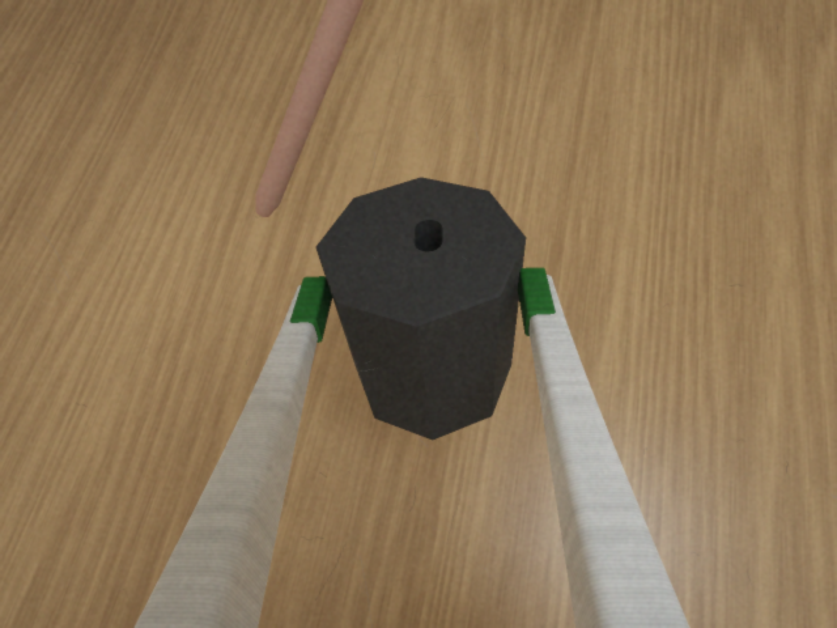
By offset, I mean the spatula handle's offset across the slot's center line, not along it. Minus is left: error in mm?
-33 mm
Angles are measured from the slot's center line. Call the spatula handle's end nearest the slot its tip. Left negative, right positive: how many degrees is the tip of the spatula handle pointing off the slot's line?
-35°
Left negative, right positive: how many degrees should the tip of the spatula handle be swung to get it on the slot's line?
35°
